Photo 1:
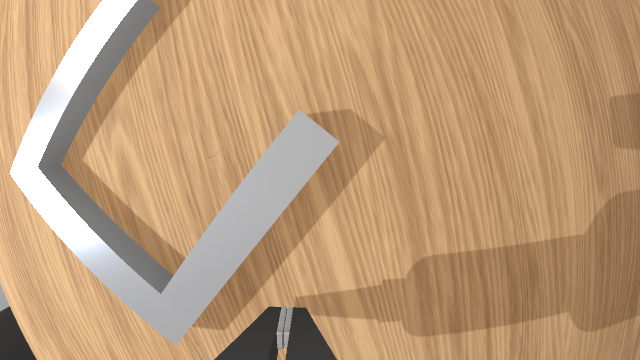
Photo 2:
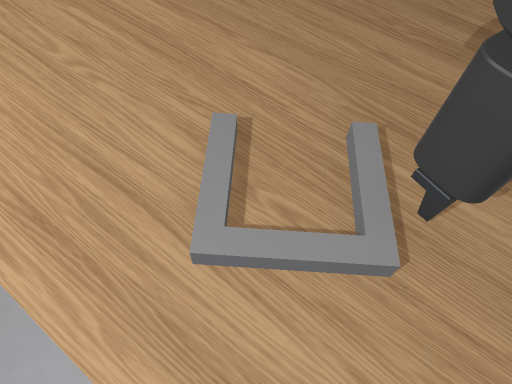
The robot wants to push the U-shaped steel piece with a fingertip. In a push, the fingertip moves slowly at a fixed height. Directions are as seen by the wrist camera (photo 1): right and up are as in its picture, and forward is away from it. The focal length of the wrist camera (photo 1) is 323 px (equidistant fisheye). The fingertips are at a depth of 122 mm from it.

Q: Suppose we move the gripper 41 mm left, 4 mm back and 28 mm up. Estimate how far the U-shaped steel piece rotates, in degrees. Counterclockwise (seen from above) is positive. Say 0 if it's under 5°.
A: 0

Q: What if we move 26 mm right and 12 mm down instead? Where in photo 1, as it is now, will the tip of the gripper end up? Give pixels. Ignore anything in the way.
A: (350, 339)
